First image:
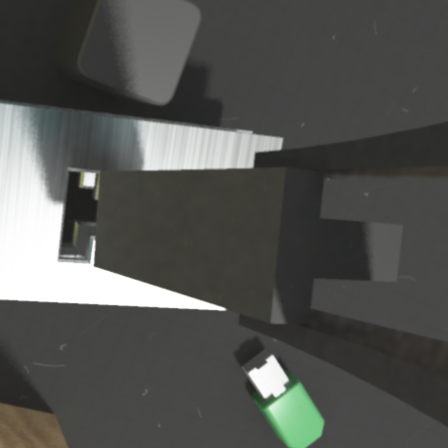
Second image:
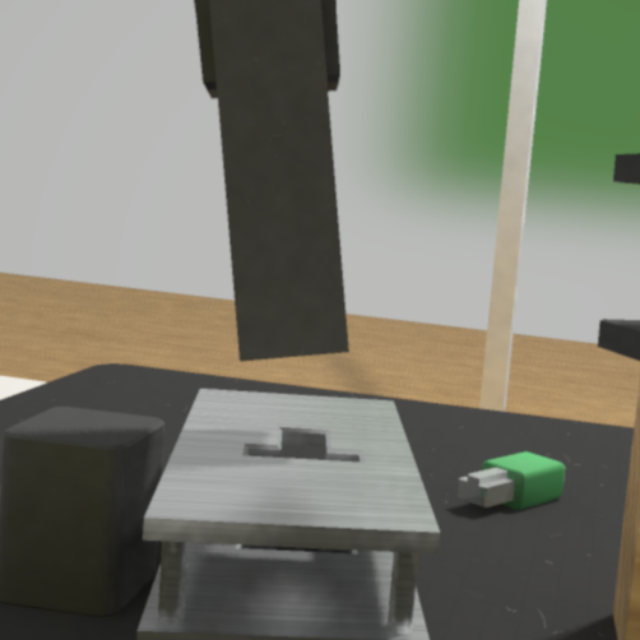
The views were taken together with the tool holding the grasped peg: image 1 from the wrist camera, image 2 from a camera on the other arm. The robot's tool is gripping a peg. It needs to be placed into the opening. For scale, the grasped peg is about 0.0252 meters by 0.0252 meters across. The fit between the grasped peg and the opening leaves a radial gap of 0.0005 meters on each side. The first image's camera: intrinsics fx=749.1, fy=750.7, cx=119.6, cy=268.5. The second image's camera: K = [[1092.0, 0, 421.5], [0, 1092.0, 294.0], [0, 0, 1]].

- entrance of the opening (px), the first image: (108, 219)
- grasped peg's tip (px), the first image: (140, 222)
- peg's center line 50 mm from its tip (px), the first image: (237, 235)
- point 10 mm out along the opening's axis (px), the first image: (116, 226)
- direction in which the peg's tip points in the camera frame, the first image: [-0.38, -0.11, 0.92]
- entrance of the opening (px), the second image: (304, 442)
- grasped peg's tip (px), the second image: (295, 352)
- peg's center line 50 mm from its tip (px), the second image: (278, 146)
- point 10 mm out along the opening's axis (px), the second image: (307, 402)
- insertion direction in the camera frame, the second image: [-0.09, 0.99, 0.12]
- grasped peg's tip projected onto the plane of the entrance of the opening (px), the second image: (288, 438)
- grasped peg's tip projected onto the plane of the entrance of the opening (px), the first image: (119, 207)
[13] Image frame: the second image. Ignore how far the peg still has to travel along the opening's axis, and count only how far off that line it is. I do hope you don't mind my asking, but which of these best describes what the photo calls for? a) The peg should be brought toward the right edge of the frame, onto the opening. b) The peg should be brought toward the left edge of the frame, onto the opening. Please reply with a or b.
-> a
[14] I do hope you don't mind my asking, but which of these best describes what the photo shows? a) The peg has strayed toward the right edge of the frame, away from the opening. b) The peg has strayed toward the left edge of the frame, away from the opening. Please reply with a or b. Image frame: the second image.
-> b
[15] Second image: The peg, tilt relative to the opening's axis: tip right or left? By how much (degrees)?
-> right, 9°
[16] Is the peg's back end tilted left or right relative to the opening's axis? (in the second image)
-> left
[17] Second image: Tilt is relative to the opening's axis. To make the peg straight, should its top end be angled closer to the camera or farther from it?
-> It should be angled closer to the camera.
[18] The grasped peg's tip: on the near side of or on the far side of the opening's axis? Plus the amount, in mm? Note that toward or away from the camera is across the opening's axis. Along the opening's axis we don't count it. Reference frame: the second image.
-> far side, 3 mm
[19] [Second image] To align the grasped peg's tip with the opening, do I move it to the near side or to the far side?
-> near side
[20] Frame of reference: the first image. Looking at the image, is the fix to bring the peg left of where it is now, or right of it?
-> The fix is to bring it left.
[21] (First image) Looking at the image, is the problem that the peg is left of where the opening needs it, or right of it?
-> It's right of it.
